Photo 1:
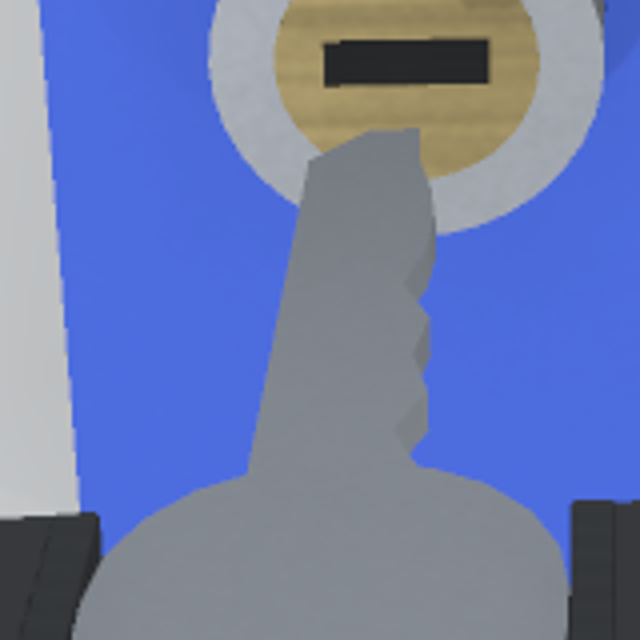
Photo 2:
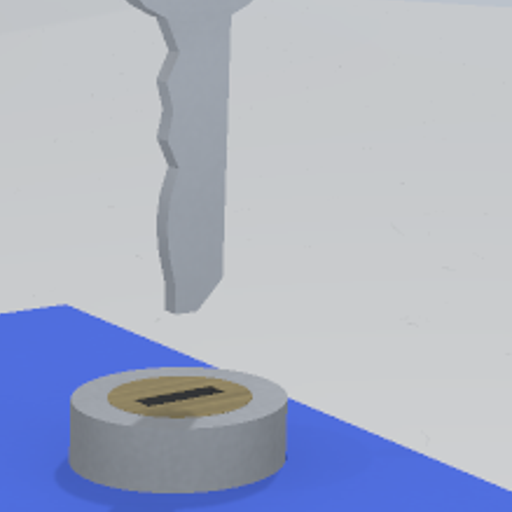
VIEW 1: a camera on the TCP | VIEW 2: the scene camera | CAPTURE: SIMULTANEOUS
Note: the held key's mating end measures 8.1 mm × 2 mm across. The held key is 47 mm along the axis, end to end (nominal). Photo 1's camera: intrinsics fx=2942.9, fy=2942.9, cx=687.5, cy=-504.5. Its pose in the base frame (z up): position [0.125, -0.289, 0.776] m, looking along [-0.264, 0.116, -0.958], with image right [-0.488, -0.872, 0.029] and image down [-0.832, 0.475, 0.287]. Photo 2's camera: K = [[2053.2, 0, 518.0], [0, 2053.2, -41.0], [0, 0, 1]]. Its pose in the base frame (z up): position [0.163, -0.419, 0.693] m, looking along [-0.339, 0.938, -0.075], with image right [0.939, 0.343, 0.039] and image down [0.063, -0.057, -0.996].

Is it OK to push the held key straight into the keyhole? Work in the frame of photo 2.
Yes. It's lined up and straight, so push it straight in.
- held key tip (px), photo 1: (396, 146)
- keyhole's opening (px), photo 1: (407, 62)
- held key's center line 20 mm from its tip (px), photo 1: (363, 374)
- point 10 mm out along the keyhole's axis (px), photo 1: (394, 156)
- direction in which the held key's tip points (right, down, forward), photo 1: [-0.02, -0.29, 0.96]
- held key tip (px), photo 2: (181, 310)
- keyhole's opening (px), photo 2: (180, 396)
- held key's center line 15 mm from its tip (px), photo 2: (185, 159)
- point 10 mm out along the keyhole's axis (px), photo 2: (182, 296)
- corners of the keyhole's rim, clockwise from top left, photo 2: (133, 400), (210, 386), (225, 392), (148, 407)
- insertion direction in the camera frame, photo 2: [-0.04, 1.00, 0.08]
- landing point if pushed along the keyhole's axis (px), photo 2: (178, 395)
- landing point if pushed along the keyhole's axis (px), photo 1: (406, 67)
